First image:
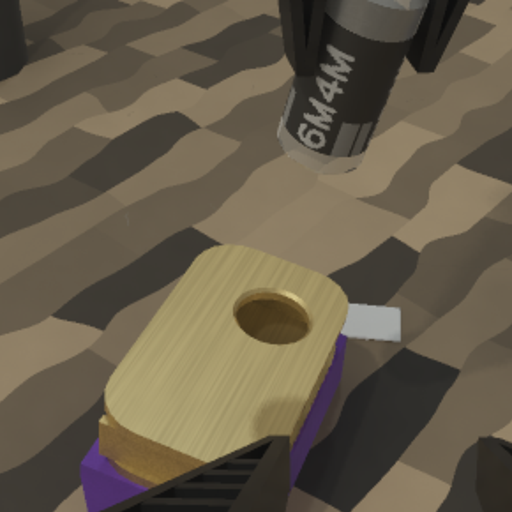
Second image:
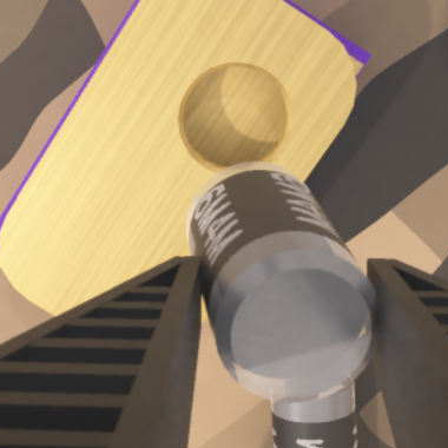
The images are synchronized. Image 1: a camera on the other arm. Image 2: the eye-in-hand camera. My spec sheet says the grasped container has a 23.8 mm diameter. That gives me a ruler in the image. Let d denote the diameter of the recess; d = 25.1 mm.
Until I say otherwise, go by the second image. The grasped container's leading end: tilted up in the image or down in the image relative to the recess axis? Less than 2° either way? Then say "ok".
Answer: Up
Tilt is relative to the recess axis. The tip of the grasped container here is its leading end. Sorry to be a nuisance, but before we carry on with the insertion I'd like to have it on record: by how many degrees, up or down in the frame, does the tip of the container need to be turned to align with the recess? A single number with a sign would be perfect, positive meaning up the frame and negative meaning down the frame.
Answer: -4°
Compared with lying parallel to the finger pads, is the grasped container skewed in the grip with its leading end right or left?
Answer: Left
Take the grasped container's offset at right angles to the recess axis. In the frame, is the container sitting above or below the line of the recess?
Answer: Below
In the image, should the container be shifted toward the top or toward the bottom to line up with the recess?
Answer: Toward the top
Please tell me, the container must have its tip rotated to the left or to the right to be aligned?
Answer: To the right.
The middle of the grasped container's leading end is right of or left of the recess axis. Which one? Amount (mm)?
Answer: Left, 0.8 mm
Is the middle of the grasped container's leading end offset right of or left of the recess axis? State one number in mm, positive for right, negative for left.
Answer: -0.8
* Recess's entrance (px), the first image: (273, 315)
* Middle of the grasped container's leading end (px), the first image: (318, 150)
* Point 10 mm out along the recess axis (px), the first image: (278, 292)
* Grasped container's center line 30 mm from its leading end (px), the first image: (356, 45)
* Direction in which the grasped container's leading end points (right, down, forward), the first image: [-0.25, 0.58, 0.78]
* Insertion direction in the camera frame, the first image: [-0.16, 0.63, 0.76]
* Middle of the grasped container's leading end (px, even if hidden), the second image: (250, 221)
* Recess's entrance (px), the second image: (235, 119)
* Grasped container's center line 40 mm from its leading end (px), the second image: (290, 311)
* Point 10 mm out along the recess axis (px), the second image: (237, 127)
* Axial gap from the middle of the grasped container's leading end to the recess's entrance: 67.1 mm
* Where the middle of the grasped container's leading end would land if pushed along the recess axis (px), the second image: (231, 148)
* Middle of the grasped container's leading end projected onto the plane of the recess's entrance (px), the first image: (275, 330)
